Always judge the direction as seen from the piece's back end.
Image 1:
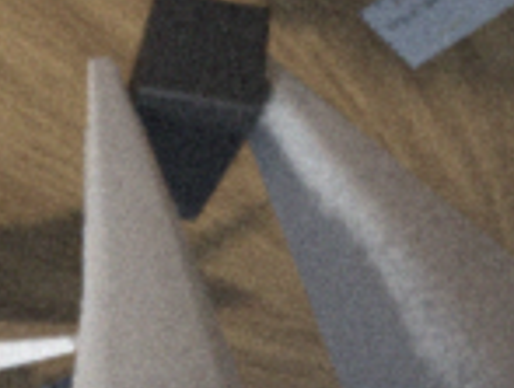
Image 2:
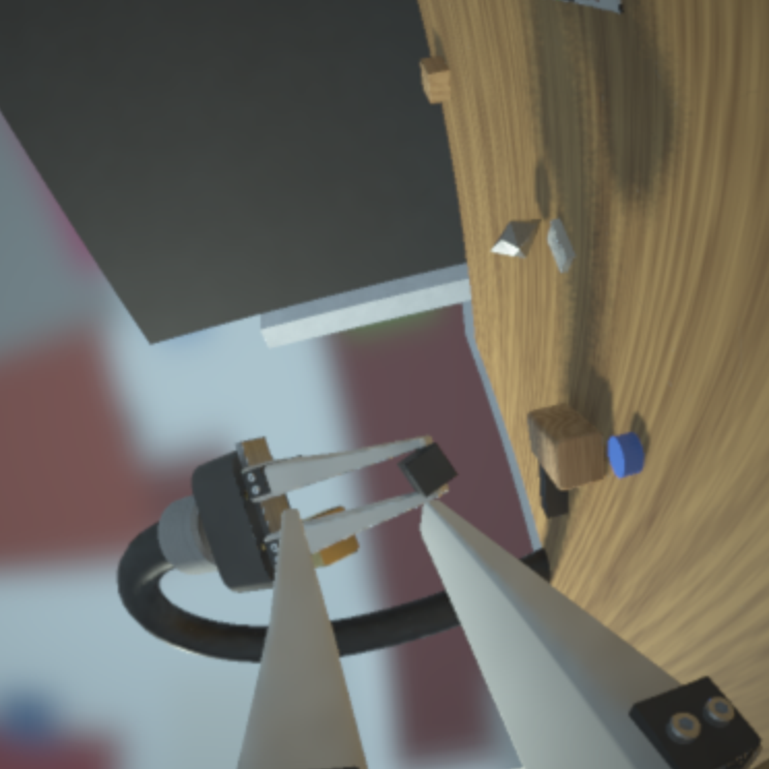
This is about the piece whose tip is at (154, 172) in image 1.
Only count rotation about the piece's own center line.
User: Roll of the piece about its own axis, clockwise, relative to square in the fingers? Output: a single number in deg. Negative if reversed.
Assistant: 15
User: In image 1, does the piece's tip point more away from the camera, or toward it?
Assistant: Away
